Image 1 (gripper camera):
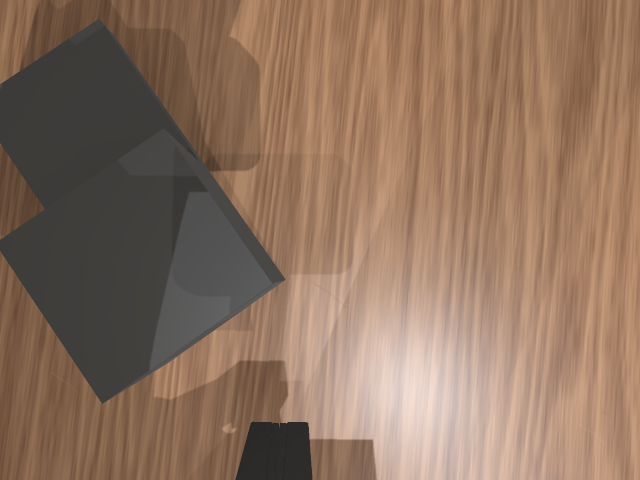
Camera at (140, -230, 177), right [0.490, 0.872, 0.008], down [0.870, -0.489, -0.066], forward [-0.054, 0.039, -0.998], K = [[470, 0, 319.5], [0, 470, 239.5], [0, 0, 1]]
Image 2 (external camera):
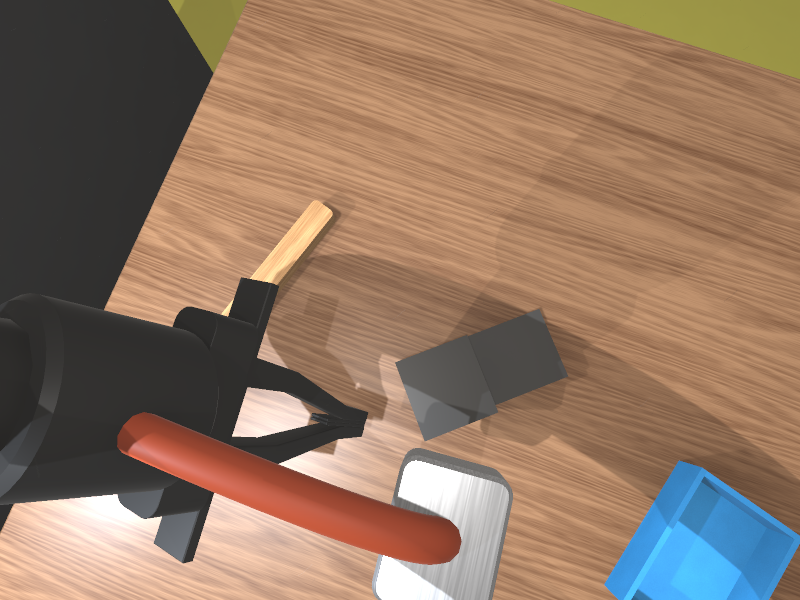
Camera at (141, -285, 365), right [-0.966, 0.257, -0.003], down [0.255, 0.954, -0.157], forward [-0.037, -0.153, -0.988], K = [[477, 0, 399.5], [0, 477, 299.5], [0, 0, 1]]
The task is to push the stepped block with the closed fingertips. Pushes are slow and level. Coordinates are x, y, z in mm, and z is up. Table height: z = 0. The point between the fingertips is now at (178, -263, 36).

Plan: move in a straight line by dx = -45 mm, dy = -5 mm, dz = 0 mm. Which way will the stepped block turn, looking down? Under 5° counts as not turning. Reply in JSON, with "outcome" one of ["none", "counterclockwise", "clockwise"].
{"outcome": "none"}

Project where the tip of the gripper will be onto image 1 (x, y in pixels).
(191, 310)

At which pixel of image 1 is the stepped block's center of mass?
(146, 228)

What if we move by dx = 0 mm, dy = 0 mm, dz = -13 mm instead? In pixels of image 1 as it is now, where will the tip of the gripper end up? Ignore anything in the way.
(283, 423)

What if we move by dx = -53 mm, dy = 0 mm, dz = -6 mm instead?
(197, 278)

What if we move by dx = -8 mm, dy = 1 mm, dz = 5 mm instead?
(268, 415)
